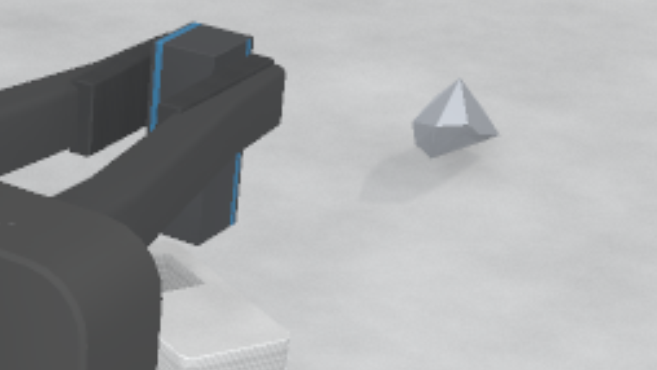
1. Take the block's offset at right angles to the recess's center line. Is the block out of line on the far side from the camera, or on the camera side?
On the far side from the camera, 14.6 mm.
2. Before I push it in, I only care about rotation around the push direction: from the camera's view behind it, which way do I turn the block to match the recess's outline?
Clockwise
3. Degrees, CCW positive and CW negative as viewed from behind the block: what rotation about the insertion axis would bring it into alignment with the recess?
-28°
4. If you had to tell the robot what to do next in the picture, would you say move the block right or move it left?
I'd say move it left.
